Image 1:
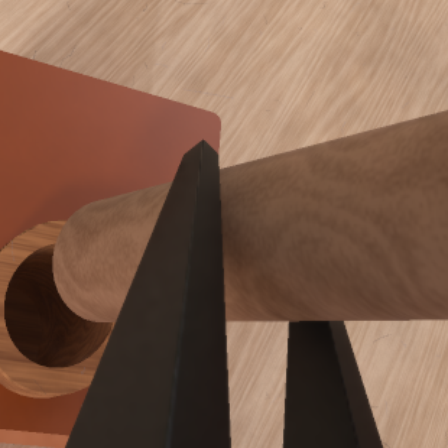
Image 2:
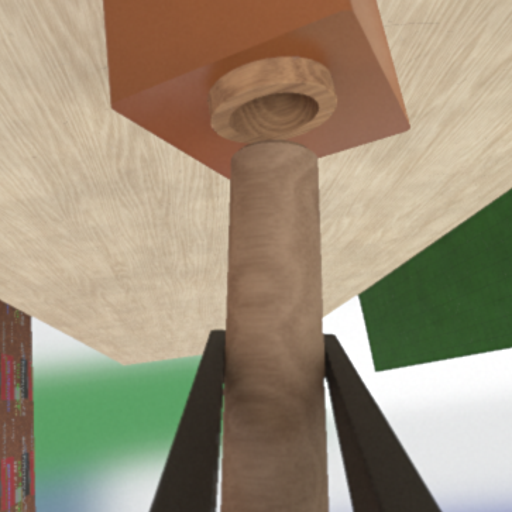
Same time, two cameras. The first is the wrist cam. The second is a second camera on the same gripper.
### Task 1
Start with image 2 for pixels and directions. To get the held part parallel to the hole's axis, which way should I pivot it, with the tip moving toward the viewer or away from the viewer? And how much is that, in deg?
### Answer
3° toward

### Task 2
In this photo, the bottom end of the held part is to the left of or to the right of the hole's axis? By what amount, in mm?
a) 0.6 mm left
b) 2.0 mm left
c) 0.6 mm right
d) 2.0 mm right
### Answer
b

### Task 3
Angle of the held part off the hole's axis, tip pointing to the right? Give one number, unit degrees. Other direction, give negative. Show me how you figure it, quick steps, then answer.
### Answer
Tip at (274, 156)
50 mm back along its center line: (274, 326)
If it were straight, that would be at (304, 325)
The difference has a component of 29.6 px to the left
At about 3.76 px/mm, that's 29.6 / 3.76 = 7.9 mm
Its back end leans asin(7.9 / 50) = 9° that way, so its tip points to the right
=> 9

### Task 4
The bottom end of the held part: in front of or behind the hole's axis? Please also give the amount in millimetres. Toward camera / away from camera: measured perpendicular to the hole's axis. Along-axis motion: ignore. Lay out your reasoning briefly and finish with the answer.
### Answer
Image 2: tip at (274, 156), hole at (273, 116)
Image 1: tip at (102, 259), hole at (62, 302)
Let g be the gap along the axis, d the offset away from image 2's camera, and s the offset to the right in image 2
s ≈ -2.0 mm
In image 2 it looks 11.6 mm out along the axis: 0.9 g + 0.45 d = 11.6
In image 1 it looks -4.7 mm across the axis (down is positive): -0.64 d - 0.77 s = -4.7
Solving: g = 8.0 mm, d = 9.8 mm
=> 9.8 mm behind

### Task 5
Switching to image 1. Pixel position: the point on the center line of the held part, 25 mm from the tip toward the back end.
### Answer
(159, 252)

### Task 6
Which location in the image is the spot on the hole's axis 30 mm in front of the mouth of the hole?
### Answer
(111, 278)

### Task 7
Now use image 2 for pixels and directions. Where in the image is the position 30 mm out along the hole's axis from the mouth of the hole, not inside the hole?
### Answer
(292, 215)

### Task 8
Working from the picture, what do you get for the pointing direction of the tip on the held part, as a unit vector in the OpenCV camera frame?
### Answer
[0.03, -0.93, 0.37]

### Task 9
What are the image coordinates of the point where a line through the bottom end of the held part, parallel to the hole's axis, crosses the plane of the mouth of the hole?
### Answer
(269, 131)

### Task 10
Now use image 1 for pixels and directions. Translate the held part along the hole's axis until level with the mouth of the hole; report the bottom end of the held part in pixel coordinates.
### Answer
(89, 266)

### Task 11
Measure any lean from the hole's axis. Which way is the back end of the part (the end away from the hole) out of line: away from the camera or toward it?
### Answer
Away from the camera

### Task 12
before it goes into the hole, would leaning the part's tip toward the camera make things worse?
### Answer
yes
